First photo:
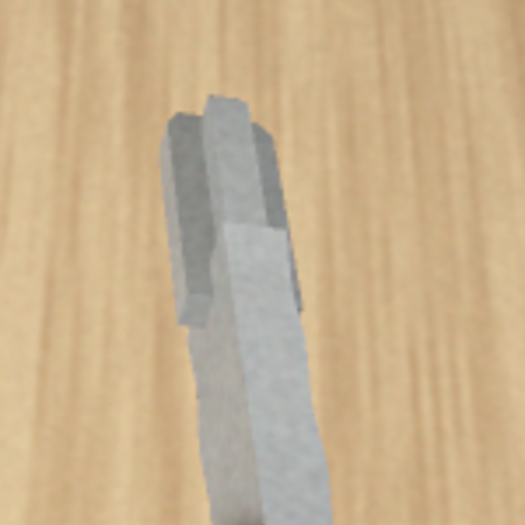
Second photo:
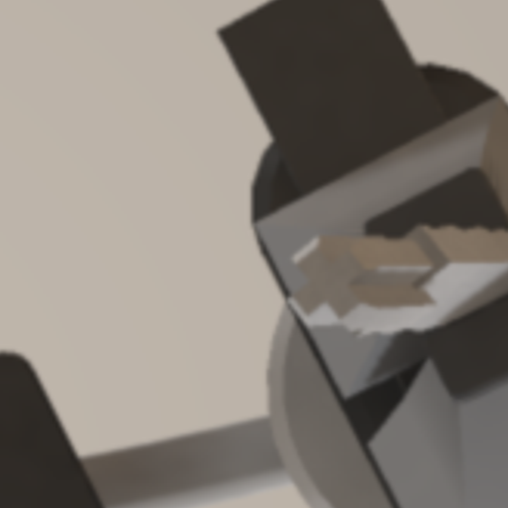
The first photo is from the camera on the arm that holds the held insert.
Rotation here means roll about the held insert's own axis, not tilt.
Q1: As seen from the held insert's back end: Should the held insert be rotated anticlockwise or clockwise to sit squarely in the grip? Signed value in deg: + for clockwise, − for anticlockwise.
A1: -10
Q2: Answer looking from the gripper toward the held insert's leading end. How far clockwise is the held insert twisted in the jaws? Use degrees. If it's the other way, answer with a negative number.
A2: 10
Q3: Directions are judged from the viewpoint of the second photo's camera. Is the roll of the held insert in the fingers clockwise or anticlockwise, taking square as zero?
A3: Anticlockwise
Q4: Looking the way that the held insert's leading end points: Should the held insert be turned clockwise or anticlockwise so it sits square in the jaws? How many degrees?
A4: 10° anticlockwise
